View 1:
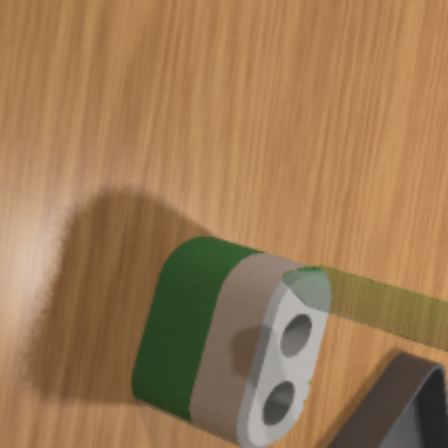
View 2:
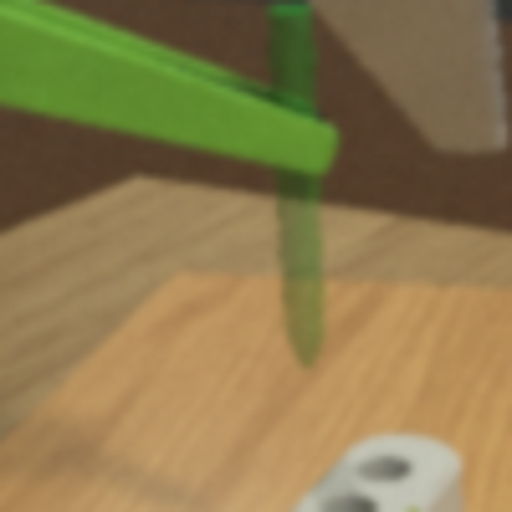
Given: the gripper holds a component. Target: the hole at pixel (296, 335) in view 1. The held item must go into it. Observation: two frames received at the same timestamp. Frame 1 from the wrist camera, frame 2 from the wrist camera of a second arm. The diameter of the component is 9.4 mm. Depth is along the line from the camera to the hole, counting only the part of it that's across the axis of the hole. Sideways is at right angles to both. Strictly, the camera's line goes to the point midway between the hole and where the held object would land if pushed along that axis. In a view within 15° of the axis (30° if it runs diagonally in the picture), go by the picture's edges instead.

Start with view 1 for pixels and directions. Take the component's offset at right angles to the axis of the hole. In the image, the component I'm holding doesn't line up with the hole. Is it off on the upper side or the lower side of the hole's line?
upper
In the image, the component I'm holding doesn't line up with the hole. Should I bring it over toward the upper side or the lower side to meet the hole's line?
lower
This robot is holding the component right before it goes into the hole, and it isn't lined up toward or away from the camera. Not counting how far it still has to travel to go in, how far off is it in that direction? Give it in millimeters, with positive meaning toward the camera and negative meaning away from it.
+30 mm
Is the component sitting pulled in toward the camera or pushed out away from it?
Pulled in toward the camera, 30 mm.
